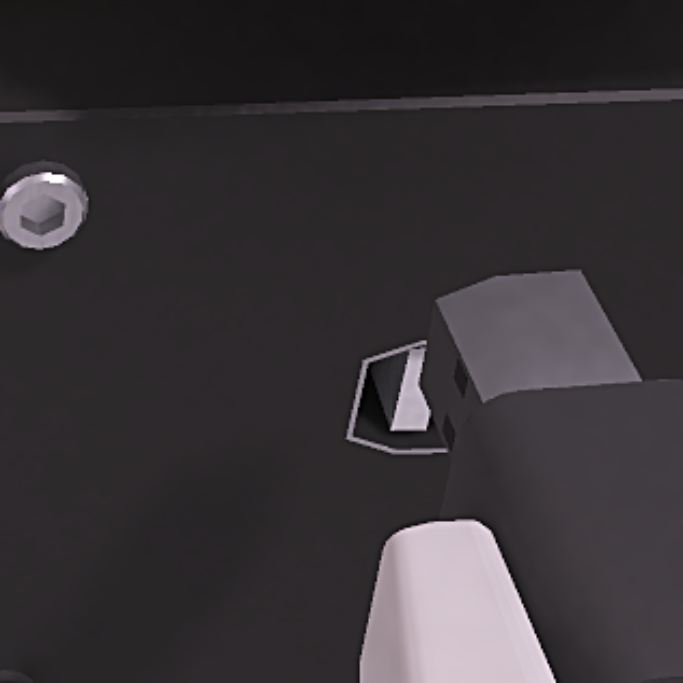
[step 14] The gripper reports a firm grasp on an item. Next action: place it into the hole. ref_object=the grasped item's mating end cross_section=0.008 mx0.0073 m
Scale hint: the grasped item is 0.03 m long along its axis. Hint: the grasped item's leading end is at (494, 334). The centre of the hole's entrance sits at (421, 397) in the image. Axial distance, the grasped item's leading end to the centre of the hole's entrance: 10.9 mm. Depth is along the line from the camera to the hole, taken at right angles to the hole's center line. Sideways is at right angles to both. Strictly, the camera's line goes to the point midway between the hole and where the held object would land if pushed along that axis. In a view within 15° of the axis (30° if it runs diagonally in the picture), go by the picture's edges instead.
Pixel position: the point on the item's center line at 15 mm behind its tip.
(583, 519)
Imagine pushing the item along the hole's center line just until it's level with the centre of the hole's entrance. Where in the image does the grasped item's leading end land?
(445, 219)
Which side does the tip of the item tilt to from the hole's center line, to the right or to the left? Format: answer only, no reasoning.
left
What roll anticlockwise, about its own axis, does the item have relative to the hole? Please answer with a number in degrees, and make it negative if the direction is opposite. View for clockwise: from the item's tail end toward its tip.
2
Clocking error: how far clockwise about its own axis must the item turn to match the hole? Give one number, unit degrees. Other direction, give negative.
2
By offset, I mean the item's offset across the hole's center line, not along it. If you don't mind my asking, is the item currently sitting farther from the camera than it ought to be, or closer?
closer
